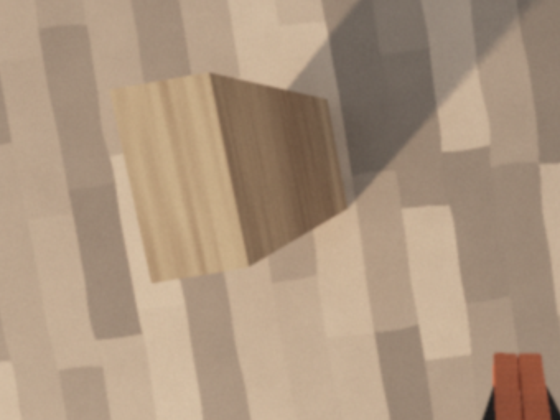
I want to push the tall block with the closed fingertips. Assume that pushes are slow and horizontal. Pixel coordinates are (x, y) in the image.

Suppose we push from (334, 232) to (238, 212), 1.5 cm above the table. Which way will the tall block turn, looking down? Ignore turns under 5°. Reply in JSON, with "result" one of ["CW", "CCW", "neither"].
{"result": "CW"}
